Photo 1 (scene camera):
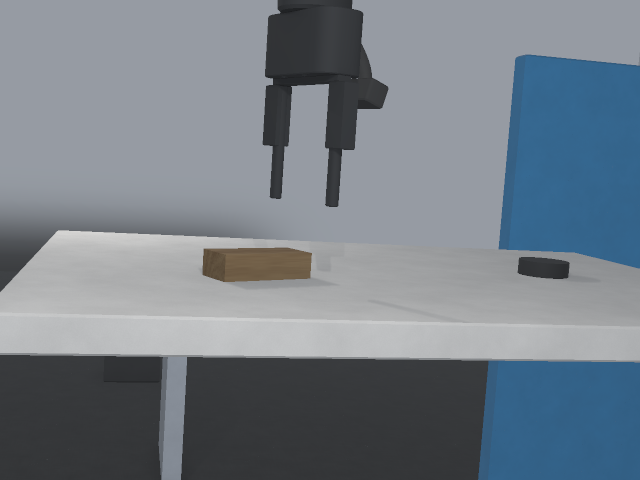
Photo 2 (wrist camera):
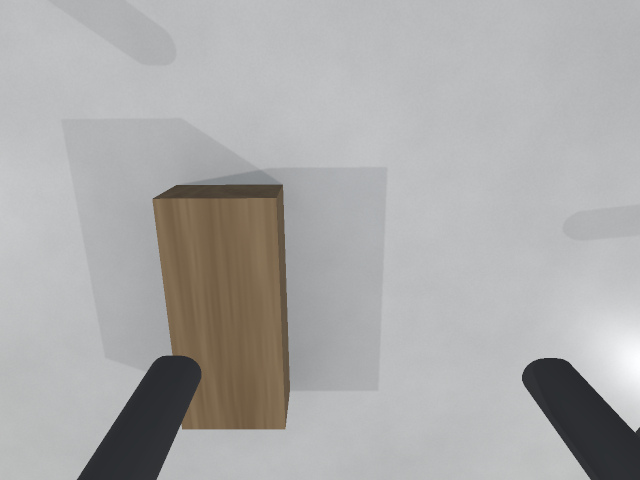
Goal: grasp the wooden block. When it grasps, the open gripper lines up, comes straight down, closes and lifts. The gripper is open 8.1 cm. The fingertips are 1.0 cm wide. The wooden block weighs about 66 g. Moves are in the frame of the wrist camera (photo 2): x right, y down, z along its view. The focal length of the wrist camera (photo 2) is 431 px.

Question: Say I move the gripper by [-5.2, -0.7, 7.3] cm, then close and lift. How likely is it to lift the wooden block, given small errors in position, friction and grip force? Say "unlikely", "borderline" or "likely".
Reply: likely

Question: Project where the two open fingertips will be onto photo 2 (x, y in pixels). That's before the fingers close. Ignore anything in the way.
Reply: [126, 302] and [316, 303]

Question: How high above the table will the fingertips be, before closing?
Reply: 0.7 cm

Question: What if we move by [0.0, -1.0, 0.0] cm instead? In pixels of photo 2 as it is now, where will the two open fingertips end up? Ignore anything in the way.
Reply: [202, 332] and [520, 334]
